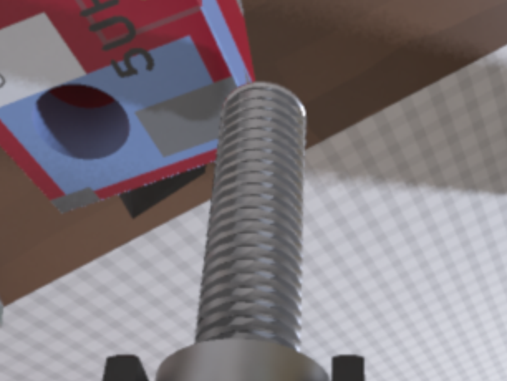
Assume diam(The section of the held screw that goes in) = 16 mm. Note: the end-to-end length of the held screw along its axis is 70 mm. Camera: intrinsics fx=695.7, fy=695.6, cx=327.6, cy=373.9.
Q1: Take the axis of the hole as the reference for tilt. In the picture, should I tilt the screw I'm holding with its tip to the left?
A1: Yes
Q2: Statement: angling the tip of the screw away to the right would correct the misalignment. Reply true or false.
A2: false
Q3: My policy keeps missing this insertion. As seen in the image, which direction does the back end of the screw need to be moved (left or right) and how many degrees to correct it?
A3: Right, 10 degrees
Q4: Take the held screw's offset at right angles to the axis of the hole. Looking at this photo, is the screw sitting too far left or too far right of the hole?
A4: It's sitting too far right.
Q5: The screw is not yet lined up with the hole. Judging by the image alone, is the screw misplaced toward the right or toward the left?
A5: Toward the right
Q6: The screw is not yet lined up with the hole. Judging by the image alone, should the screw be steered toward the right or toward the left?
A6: Toward the left
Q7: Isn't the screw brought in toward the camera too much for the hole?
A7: Yes
